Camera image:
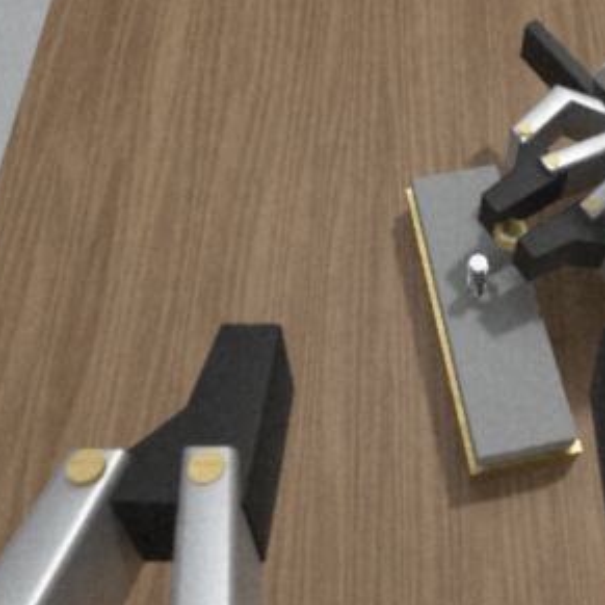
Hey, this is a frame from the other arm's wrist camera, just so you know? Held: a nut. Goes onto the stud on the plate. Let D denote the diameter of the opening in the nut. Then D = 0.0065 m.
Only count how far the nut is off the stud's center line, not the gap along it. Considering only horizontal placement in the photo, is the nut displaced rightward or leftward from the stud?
It's displaced rightward.

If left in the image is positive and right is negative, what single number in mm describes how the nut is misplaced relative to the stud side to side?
-9.1 mm

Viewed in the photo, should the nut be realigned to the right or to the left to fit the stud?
Left

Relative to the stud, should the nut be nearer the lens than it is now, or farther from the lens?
Nearer

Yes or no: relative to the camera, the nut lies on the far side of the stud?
Yes
